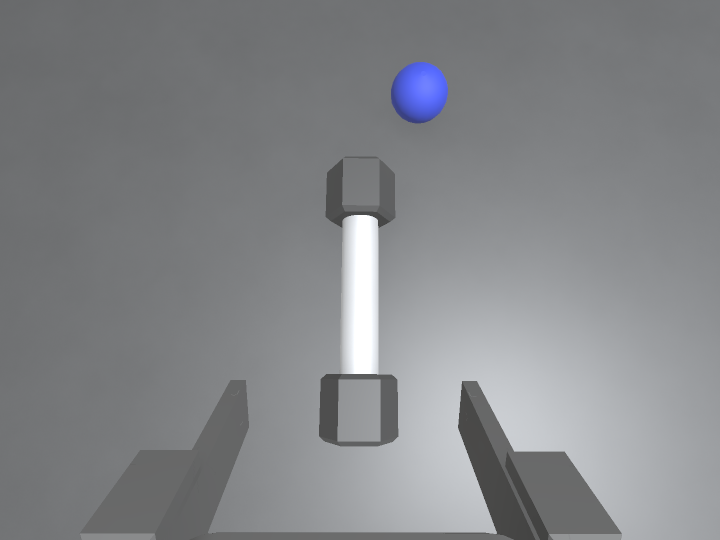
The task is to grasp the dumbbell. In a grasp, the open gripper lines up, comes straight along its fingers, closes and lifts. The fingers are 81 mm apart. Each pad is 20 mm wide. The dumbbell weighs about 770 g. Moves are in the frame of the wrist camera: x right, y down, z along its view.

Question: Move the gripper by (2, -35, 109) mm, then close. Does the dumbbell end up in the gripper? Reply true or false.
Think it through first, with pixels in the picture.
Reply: Open fingertips: (295, 294) and (422, 295)
Their height above the table: 21 mm
Way in: clear.
The fingers overlap it by 18 mm from their tips.
Width at the pads: 23 mm
Once gripped, the pads press on it head-on.
Weight: about 770 g
Center of mass: (359, 294)
The pads can hold that.
Answer: true
